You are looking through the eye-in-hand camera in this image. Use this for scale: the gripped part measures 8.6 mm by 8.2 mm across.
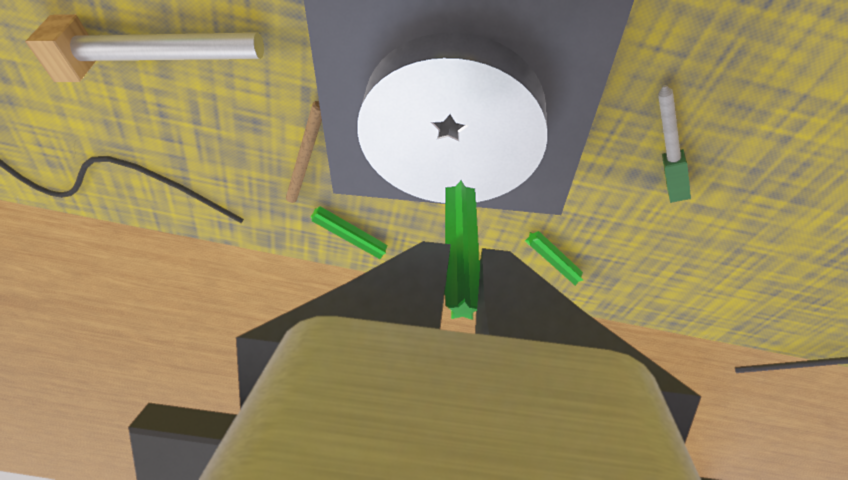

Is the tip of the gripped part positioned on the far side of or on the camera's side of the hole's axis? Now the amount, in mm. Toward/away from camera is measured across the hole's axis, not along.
Far side, 1 mm
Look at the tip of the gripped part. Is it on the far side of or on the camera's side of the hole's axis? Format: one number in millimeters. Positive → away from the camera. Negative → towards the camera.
1
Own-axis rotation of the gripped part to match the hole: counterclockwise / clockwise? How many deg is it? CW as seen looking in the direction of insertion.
0°
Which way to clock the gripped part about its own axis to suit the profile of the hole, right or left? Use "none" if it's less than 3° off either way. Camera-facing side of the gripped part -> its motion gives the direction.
none
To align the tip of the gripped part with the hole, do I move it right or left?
Left
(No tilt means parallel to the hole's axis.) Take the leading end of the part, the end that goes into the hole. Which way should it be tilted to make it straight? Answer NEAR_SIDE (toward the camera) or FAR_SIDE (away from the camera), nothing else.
NEAR_SIDE
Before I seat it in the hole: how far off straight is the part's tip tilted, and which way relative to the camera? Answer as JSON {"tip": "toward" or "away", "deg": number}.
{"tip": "away", "deg": 6}
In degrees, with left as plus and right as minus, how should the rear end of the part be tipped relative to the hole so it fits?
+4°
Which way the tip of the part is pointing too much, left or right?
It points too much to the left.
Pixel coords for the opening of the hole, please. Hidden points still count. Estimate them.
[448, 128]
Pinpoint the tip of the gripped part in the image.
[459, 190]
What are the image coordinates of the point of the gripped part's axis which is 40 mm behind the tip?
[463, 302]
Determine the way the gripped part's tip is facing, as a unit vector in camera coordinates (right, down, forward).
[0.03, -0.72, 0.69]
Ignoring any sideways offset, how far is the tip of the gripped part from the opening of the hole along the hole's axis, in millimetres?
25 mm
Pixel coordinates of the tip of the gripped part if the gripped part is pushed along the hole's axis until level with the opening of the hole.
[465, 131]
